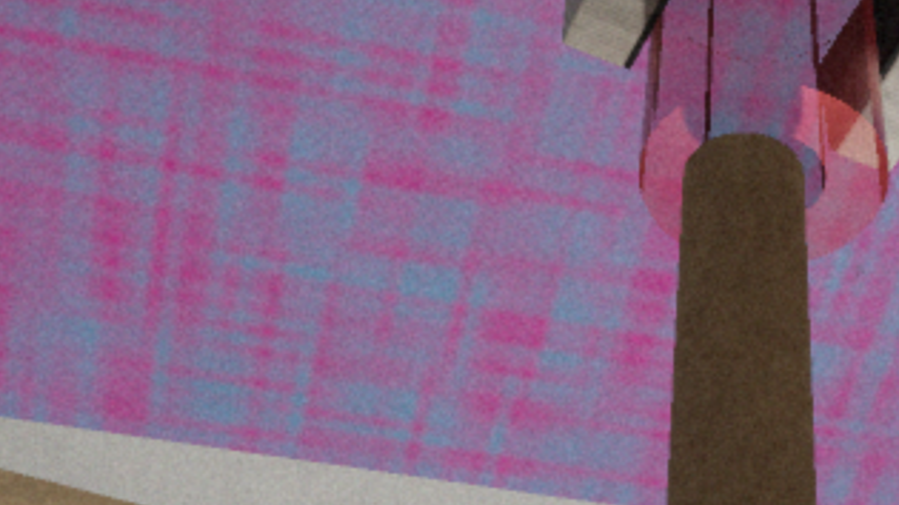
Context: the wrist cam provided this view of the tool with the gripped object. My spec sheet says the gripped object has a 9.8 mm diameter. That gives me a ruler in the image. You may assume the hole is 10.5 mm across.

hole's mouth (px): (764, 179)
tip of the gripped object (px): (743, 177)
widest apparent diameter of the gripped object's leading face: 121 px
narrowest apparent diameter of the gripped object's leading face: 89 px
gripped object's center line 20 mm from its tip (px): (742, 368)
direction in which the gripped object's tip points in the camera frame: [-0.01, -0.63, 0.77]
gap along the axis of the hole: 4.8 mm
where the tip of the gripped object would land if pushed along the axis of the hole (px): (743, 139)
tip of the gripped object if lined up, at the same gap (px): (764, 218)
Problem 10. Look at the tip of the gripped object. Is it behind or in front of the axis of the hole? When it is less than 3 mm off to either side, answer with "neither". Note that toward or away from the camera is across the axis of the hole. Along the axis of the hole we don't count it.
in front
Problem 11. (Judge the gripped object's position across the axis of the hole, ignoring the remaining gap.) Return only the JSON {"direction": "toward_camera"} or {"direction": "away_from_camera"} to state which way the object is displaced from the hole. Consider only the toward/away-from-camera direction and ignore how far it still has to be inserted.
{"direction": "toward_camera"}
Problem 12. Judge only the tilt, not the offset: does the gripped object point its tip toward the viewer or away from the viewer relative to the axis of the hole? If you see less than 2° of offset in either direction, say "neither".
neither
